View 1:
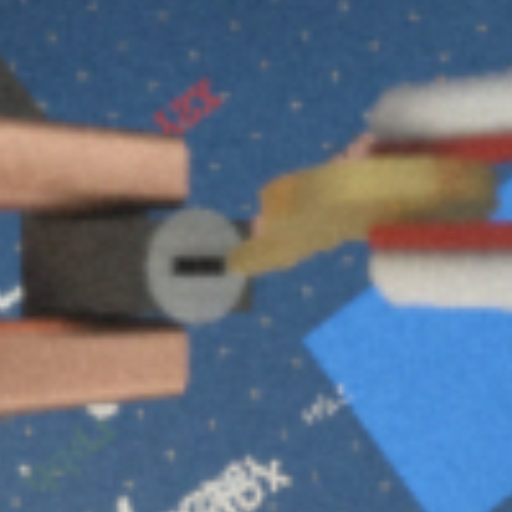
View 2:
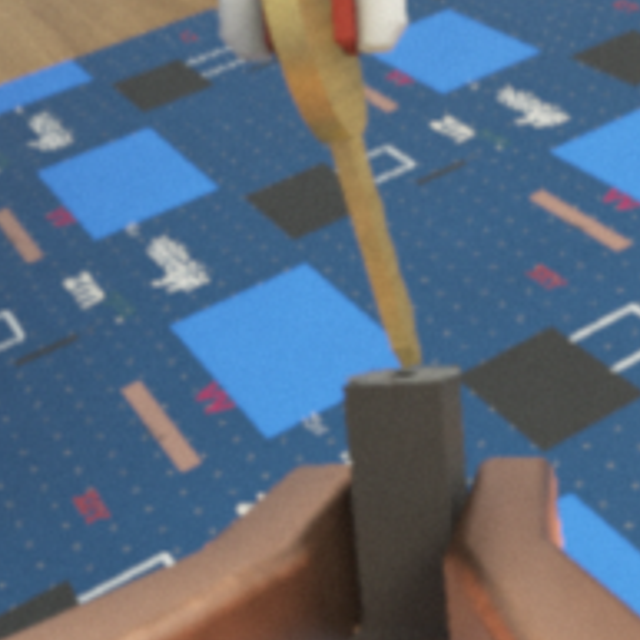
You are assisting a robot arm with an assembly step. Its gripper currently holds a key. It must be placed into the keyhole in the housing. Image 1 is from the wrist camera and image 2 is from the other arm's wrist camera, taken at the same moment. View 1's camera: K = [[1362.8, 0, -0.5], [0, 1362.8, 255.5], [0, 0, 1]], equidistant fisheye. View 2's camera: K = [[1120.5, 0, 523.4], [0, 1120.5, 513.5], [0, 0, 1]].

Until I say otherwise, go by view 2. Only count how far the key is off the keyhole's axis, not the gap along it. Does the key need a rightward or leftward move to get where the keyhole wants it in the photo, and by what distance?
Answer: Leftward, 1.0 mm
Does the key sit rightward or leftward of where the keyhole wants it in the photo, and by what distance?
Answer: Rightward, 1.0 mm
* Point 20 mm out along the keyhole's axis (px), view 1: (305, 267)
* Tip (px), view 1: (247, 265)
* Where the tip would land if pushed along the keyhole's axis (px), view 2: (412, 368)
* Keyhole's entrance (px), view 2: (403, 375)
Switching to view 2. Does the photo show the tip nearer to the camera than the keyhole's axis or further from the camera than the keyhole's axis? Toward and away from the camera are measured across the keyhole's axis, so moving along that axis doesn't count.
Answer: Further
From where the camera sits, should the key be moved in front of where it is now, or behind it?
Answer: in front
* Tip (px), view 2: (412, 363)
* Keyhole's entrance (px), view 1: (197, 266)
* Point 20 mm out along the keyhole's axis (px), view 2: (388, 179)
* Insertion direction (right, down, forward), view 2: [0.05, 0.97, 0.24]
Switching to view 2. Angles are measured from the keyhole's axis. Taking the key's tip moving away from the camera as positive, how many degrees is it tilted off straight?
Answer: 11.6°
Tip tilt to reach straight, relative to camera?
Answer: 11.6° toward the camera.
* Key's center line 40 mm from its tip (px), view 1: (406, 189)
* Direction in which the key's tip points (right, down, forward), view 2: [0.23, 0.87, 0.44]
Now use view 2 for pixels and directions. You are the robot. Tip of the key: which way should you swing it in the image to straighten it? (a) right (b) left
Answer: b
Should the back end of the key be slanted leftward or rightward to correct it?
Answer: It should be slanted rightward.
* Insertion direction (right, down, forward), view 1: [-0.38, 0.00, 0.92]
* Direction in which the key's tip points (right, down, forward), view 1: [-0.15, 0.16, 0.97]
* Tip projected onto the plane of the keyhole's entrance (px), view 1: (244, 265)
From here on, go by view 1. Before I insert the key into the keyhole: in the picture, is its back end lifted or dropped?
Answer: Lifted
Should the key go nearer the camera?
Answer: Yes
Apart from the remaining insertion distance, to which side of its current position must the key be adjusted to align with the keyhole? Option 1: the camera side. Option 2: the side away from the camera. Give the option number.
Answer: 1
